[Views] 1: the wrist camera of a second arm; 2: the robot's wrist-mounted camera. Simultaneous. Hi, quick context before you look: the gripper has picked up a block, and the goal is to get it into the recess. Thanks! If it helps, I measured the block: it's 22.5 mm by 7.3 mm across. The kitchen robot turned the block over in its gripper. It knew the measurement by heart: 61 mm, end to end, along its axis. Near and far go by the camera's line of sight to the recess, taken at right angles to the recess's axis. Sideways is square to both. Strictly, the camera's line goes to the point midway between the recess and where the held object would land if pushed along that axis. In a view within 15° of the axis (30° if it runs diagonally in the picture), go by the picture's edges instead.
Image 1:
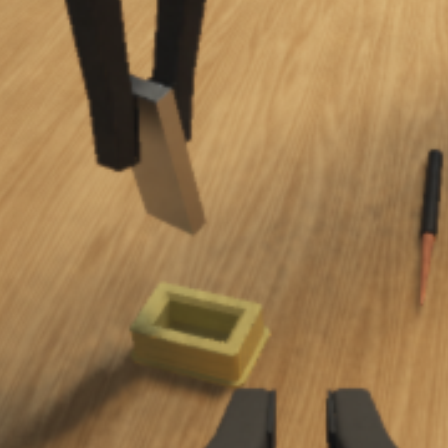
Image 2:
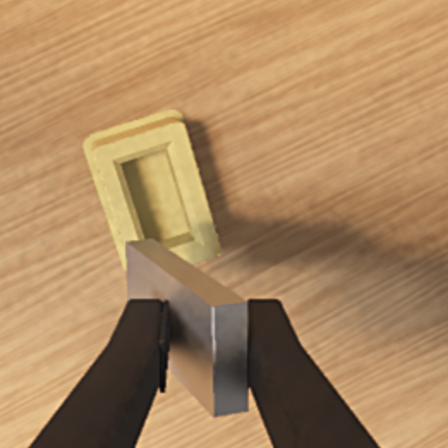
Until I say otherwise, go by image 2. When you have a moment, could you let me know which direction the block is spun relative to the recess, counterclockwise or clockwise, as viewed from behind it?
Clockwise

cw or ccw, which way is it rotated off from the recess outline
cw

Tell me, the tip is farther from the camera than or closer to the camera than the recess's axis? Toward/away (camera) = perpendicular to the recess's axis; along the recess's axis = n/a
farther

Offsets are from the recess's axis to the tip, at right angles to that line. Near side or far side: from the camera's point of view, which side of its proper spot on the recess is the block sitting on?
Far side

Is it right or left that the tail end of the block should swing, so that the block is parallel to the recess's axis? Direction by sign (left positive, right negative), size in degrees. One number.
+9.9

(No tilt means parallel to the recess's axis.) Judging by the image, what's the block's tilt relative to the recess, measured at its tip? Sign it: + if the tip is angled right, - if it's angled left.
-9.9°
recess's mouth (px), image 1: (195, 316)
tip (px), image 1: (176, 218)
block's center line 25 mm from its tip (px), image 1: (161, 168)
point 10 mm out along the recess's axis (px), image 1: (192, 297)
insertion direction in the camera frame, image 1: [0.03, 0.70, 0.71]
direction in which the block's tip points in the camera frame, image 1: [0.09, 0.57, 0.82]
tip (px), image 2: (140, 282)
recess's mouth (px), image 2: (159, 204)
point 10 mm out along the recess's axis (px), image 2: (164, 211)
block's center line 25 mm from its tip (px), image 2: (171, 308)
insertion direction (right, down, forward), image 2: [-0.19, -0.26, 0.95]
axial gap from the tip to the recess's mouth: 33.9 mm
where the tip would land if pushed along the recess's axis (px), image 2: (126, 247)
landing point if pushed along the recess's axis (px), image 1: (187, 288)

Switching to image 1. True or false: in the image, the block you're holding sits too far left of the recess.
True

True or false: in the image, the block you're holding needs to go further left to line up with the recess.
False
